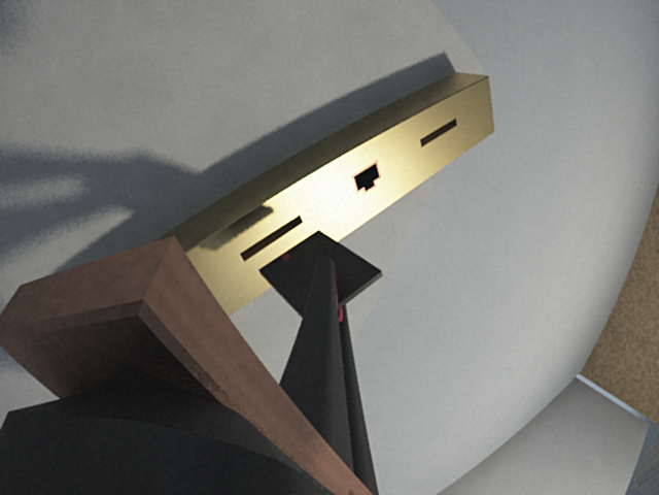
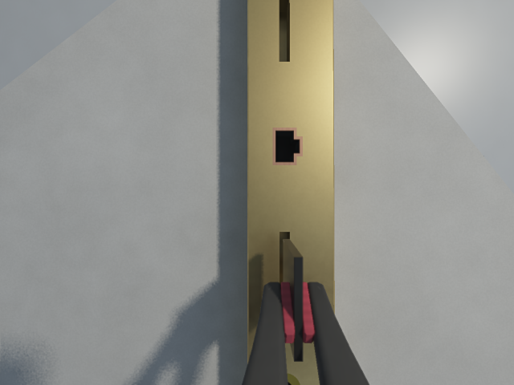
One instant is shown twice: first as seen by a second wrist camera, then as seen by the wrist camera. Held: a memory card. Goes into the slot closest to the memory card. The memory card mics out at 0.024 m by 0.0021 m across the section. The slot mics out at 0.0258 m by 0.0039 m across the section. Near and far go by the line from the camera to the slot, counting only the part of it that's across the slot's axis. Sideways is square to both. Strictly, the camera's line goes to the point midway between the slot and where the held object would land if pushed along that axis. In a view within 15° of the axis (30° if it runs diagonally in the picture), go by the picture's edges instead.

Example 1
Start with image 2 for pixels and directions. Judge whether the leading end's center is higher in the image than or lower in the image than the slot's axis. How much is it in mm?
0.0 mm
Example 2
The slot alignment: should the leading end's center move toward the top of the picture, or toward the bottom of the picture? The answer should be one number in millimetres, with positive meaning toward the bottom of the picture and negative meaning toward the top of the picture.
0.0
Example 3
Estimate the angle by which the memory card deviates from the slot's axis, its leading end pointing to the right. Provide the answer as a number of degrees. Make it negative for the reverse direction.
0
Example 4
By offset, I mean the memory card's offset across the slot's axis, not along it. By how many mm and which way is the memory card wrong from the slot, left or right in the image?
0.6 mm left
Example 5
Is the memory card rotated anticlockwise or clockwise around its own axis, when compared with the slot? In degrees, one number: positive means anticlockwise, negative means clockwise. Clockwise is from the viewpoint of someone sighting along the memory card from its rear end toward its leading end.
0
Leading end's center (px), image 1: (289, 251)
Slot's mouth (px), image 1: (272, 237)
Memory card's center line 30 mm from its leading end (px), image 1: (343, 295)
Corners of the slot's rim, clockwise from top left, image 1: (239, 253), (300, 214), (303, 222), (244, 261)
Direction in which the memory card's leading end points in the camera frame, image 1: [-0.55, -0.38, 0.74]
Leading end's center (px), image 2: (286, 275)
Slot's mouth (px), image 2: (284, 267)
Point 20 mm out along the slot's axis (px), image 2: (290, 280)
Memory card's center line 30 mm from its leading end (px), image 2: (297, 306)
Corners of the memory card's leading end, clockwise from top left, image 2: (283, 238), (289, 238), (289, 312), (283, 312)
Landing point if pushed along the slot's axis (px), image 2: (283, 267)
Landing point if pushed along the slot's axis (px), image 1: (271, 236)
